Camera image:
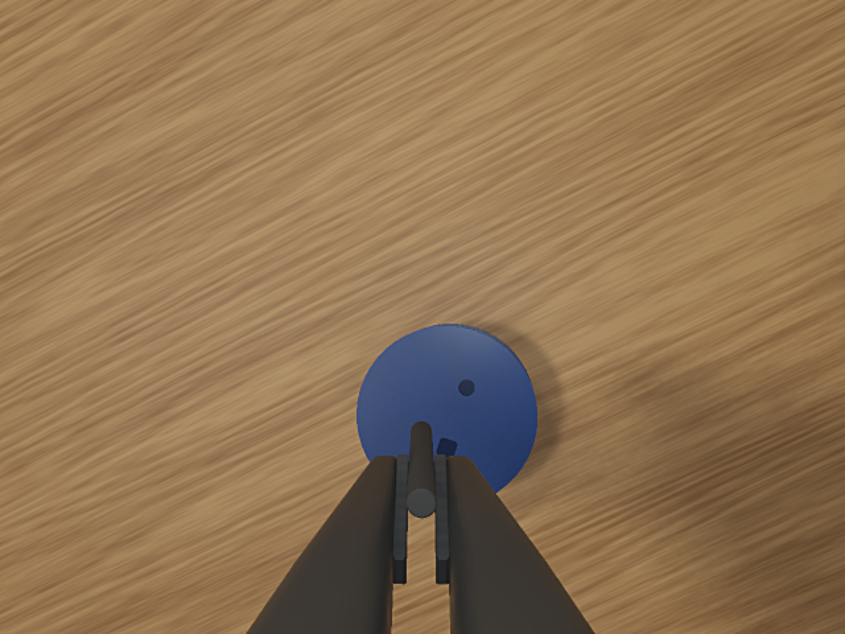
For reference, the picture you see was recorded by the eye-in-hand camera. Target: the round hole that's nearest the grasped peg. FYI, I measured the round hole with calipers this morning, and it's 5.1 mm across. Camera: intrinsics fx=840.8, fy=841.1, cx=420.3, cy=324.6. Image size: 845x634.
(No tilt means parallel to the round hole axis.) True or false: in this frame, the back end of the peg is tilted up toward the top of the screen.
False
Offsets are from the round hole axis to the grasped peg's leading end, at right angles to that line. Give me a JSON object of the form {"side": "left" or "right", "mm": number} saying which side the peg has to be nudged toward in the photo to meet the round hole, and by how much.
{"side": "right", "mm": 5.4}
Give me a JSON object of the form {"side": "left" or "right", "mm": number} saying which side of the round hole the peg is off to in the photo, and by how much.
{"side": "left", "mm": 5.4}
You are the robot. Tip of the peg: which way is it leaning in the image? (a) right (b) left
b
